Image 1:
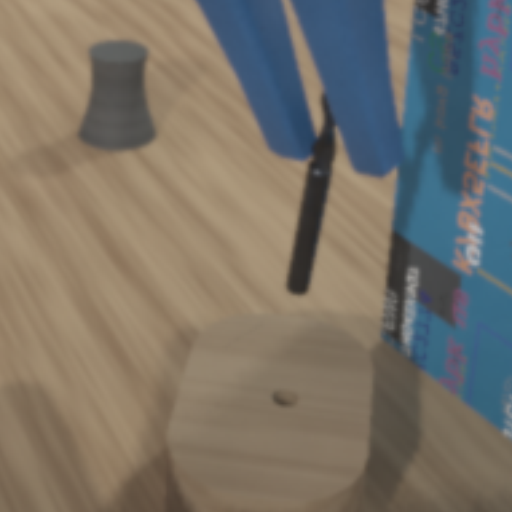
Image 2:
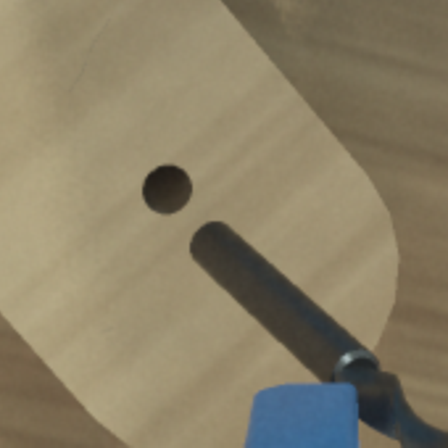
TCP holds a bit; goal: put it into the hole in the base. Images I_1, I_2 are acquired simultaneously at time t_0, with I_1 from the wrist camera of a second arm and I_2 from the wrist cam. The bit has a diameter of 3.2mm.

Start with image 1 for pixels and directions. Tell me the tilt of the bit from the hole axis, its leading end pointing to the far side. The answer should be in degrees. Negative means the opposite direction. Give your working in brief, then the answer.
If it were straight, the bit would be seen about 58° from end-on
It's seen about 45° from end-on
Its tail end leans 58 - 45 = 13° to the near side, so its leading end points to the far side
Answer: 13

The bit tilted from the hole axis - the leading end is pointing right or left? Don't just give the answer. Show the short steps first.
Leading end at (297, 288)
30 mm back along its center line: (330, 113)
If it were straight, that would be at (312, 82)
The difference has a component of 20.3 px right
At about 8.15 px/mm, that's 20.3 / 8.15 = 2.5 mm
Its tail end leans asin(2.5 / 30) = 5° that way, so its leading end points left
Answer: left

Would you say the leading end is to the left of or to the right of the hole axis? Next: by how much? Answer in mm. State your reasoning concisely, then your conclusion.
Leading end at (297, 288), hole at (285, 398)
Gap along the axis ≈ 17.3 mm
Pushed straight in, it lands at (289, 396)
Its miss has a component of 3.8 px right
Scale that way ≈ 7.27 px/mm
Offset = 3.8 / 7.27 = 0.5 mm
Answer: right, 0.5 mm
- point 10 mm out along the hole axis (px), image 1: (289, 336)
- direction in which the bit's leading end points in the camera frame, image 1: [-0.09, 0.83, 0.54]
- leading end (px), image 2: (210, 242)
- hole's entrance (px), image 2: (167, 189)
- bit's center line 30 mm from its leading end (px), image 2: (425, 440)
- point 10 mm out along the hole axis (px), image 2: (190, 224)
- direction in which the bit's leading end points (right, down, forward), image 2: [-0.43, -0.16, 0.89]
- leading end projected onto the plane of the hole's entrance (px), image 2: (168, 180)
